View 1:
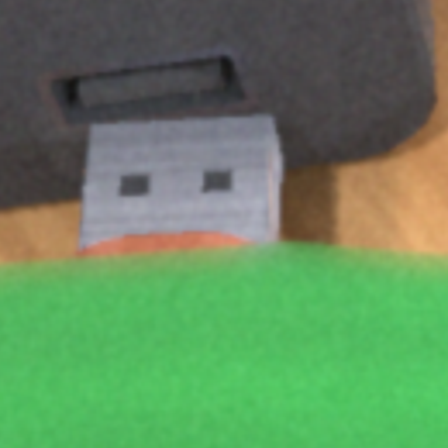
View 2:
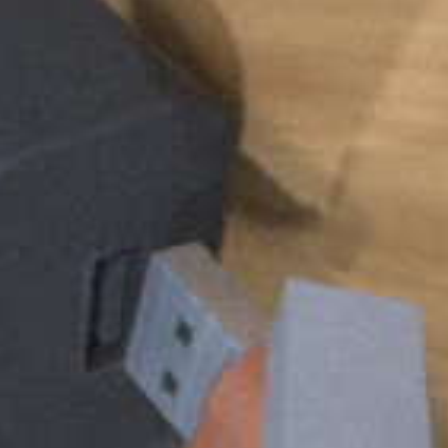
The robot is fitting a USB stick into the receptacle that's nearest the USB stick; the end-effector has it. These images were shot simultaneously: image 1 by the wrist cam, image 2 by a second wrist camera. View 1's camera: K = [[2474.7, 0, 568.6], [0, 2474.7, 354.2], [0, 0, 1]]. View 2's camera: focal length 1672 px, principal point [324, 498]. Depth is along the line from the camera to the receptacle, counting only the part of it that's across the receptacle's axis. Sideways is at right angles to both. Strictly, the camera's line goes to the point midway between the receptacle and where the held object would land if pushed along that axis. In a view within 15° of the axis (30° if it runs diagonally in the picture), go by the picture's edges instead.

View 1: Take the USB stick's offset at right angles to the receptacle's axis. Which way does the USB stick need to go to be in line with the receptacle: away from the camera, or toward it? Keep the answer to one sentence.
It needs to go toward the camera.
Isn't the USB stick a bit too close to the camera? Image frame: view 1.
No
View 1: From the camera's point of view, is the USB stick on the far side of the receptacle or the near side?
The far side
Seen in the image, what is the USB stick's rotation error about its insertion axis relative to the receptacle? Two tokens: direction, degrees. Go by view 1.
clockwise 6
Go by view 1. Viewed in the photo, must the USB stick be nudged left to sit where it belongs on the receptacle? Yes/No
Yes
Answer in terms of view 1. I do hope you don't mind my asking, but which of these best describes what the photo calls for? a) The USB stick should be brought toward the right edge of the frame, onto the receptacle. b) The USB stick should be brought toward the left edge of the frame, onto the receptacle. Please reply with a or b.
b
